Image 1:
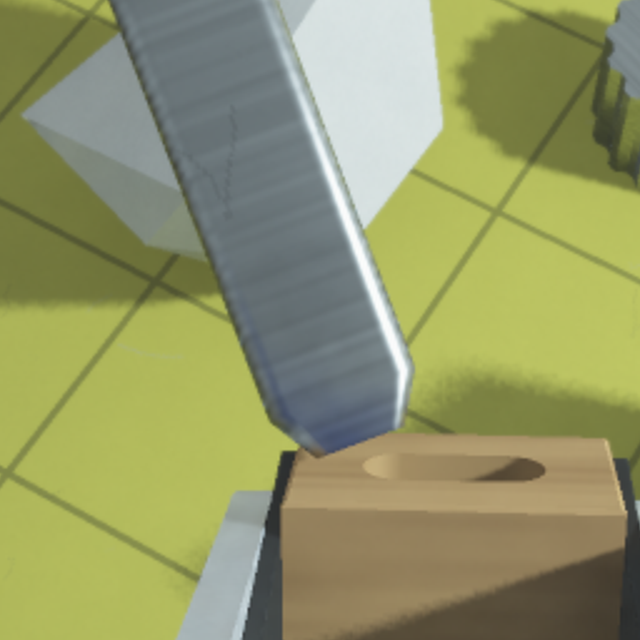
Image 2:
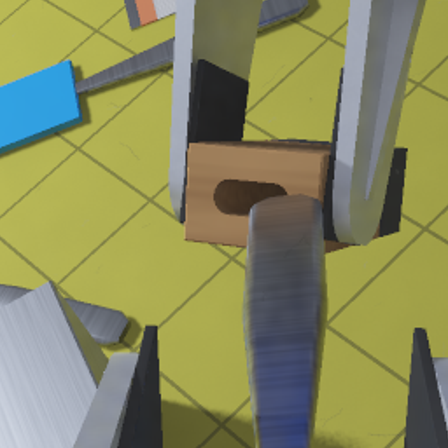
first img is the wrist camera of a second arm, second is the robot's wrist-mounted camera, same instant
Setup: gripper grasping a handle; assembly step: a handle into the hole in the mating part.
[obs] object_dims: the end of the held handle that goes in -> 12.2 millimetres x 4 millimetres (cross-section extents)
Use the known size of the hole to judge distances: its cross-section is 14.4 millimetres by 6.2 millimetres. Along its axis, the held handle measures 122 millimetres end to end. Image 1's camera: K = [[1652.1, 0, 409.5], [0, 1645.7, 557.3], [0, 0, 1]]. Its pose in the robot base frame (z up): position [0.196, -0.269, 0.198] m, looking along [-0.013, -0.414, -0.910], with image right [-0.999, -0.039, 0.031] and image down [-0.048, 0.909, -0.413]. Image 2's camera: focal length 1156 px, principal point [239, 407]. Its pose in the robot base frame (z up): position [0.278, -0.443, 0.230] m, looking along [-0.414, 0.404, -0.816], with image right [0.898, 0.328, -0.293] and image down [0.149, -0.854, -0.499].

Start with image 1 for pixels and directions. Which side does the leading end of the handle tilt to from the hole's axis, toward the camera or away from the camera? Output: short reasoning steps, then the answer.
If it were straight, the handle would be seen about 71° from end-on
It's seen about 90° from end-on
Its rear end leans 90 - 71 = 19° away from the camera, so its leading end points toward the camera
=> Toward
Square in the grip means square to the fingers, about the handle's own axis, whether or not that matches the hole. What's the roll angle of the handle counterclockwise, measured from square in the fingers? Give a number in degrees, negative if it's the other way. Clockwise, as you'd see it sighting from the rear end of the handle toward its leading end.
+7
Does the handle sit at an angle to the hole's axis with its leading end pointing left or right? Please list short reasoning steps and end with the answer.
Leading end at [360, 442]
30 mm back along its center line: [222, 77]
If it were straight, that would be at [362, 43]
The difference has a component of 149.0 px left
At about 13.55 px/mm, that's 149.0 / 13.55 = 11.0 mm
Its rear end leans asin(11.0 / 30) = 22° that way, so its leading end points right
=> Right
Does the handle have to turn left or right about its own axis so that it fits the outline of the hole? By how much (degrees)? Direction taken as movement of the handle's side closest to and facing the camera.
Left, 7°
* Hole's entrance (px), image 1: [454, 467]
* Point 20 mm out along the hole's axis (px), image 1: [461, 213]
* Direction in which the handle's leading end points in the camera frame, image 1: [0.35, 0.93, 0.07]
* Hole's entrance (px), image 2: [250, 199]
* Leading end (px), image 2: [285, 202]
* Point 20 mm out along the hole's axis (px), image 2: [200, 206]
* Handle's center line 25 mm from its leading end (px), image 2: [285, 263]
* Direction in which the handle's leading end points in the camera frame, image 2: [0.04, -0.53, 0.85]
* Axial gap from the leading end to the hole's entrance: 2.0 mm
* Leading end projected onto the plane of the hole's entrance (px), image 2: [290, 201]
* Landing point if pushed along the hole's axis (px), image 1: [360, 466]
